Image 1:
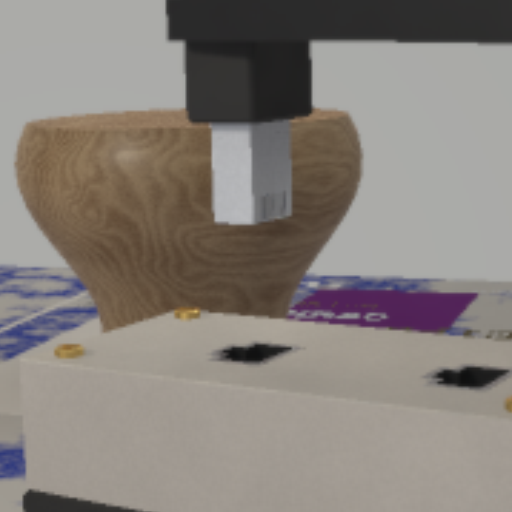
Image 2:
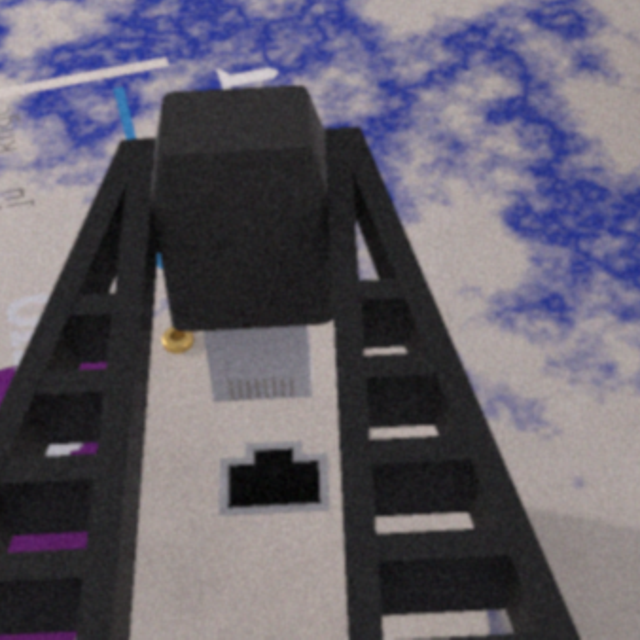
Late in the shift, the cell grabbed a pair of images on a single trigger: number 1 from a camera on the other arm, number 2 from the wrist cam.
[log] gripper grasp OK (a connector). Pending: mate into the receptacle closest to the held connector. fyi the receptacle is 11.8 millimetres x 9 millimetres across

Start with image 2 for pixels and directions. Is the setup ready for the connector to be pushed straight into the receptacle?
Yes. It's lined up and straight, so push it straight in.
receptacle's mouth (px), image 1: (256, 353)
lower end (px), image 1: (254, 219)
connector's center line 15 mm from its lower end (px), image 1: (251, 119)
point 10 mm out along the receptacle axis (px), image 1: (255, 288)
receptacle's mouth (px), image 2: (274, 484)
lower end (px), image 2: (263, 379)
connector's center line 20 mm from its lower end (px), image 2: (250, 260)
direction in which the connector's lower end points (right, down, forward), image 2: [0.04, 0.74, 0.67]
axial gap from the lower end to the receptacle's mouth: 20.5 mm
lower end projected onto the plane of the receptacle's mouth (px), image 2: (274, 484)
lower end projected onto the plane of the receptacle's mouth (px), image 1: (257, 353)
